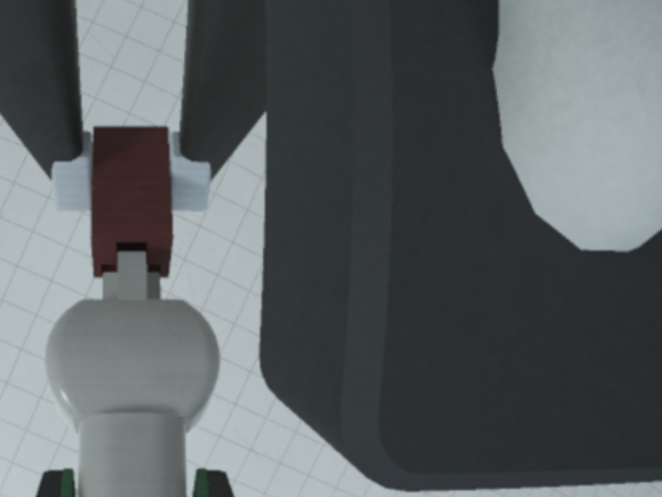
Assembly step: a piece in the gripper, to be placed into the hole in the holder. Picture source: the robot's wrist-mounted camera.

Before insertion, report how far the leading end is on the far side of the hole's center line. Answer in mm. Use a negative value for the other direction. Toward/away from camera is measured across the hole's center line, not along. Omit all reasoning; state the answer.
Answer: 0.0
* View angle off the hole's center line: 59 deg

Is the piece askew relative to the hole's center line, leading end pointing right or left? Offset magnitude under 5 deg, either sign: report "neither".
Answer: neither
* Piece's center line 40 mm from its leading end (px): [132, 451]
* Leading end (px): [131, 266]
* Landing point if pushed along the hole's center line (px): [131, 258]
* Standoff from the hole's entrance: 1.8 mm
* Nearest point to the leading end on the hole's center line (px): [131, 266]
